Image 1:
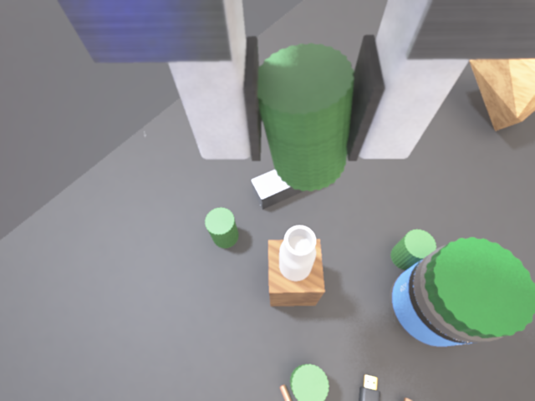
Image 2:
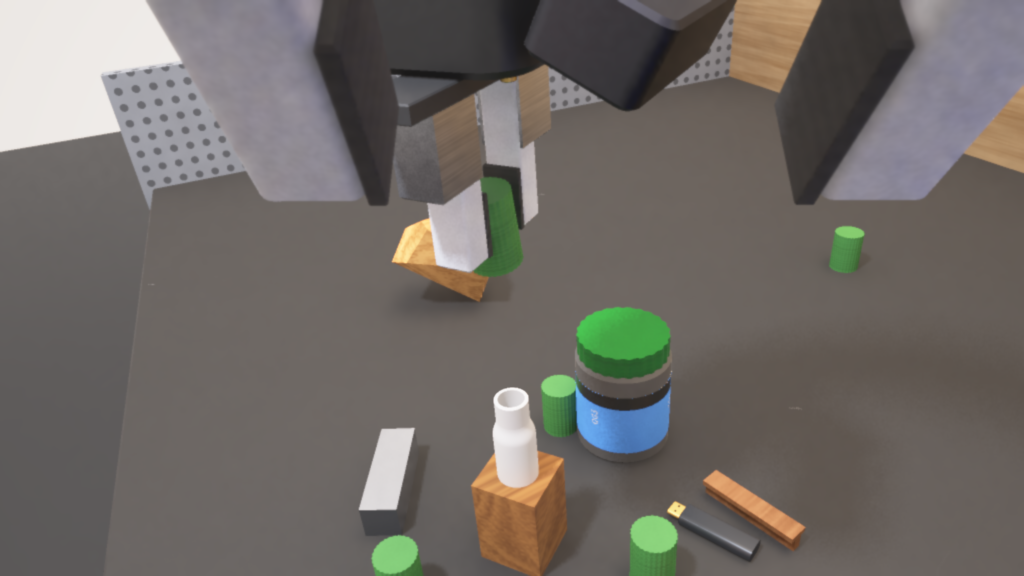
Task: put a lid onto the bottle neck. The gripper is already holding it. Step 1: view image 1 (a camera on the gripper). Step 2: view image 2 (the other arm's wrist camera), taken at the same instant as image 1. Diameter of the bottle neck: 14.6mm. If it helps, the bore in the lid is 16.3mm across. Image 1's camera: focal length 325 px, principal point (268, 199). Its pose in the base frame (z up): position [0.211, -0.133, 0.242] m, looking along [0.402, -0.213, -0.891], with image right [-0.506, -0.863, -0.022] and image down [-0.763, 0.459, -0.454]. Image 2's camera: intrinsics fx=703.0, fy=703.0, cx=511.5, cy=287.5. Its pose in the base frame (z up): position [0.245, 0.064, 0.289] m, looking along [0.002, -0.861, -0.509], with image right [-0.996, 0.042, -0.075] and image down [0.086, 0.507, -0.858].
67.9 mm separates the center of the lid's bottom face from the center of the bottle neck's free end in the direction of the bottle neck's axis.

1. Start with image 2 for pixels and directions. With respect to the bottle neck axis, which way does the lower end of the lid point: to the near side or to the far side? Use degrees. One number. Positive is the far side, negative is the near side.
6.0
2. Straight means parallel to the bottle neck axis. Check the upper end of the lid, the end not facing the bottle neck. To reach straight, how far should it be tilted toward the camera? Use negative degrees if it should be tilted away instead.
-6.0°
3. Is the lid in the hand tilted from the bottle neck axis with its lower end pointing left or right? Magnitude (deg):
5.2° right
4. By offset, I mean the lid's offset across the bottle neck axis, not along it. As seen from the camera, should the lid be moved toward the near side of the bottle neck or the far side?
far
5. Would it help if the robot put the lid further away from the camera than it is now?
Yes
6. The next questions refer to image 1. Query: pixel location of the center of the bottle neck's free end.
(300, 239)
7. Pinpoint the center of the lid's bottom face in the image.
(309, 160)
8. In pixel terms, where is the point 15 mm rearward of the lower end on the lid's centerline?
(306, 124)
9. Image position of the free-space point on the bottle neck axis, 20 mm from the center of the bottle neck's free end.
(303, 223)
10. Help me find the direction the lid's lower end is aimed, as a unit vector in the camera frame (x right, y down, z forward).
[0.16, 0.47, 0.87]
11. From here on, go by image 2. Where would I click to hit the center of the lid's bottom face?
(496, 260)
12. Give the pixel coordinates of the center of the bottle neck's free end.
(511, 398)
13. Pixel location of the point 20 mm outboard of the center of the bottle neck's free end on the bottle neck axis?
(507, 360)
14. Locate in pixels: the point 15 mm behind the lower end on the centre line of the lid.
(489, 226)
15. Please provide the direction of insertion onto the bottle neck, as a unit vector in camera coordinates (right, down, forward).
[0.07, 0.86, 0.51]
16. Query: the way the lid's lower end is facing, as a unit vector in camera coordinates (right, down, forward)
[0.16, 0.79, 0.59]
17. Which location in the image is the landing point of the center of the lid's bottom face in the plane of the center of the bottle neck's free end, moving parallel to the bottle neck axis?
(510, 401)
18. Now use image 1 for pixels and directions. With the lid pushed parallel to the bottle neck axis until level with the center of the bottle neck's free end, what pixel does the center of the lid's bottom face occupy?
(296, 241)
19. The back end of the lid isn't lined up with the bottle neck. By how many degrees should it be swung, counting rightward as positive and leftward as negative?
+7.9°
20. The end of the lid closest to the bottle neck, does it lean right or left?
It leans right.
